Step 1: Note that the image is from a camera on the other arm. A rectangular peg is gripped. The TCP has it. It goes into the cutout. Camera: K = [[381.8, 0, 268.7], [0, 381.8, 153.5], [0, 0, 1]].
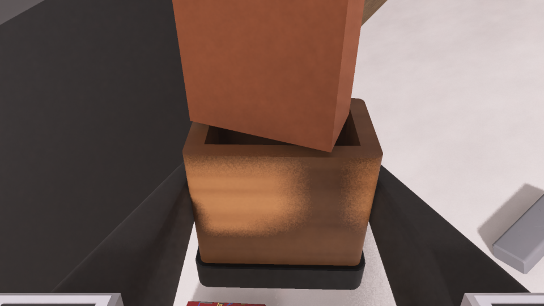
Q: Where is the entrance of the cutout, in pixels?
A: [282, 123]
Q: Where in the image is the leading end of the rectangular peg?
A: [270, 117]
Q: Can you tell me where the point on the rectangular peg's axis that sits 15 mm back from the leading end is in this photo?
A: [270, 57]
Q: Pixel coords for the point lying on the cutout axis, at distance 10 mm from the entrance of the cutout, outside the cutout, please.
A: [282, 86]
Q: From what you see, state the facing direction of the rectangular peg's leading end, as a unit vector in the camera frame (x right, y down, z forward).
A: [0.00, 0.80, 0.60]
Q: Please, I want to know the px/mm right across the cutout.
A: 4.1
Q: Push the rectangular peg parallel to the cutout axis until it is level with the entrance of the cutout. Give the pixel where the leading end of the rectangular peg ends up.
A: [270, 123]
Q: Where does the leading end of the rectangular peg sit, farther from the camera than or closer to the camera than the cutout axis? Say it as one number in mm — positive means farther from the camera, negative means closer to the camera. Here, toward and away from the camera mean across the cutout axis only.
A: 0.2
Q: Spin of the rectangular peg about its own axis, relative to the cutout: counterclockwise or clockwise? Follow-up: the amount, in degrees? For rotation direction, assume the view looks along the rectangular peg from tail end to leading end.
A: 21° clockwise
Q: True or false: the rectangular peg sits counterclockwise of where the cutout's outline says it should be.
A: False.
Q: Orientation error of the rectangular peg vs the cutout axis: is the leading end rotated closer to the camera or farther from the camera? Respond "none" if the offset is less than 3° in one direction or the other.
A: none
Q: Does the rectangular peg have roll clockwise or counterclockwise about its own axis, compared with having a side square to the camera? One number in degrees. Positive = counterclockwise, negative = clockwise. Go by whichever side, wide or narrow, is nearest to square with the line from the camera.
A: -22
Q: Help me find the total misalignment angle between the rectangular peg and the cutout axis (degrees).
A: 0
